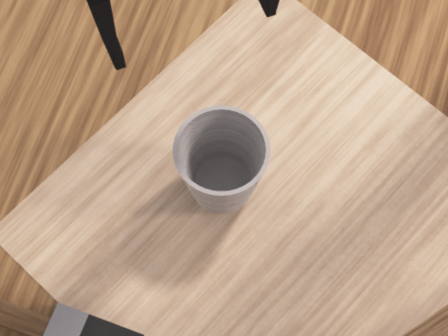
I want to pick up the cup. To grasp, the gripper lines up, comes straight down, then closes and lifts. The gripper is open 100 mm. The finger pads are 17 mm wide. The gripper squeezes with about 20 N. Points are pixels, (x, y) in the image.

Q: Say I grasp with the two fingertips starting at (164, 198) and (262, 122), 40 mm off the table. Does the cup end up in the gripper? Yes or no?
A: Yes
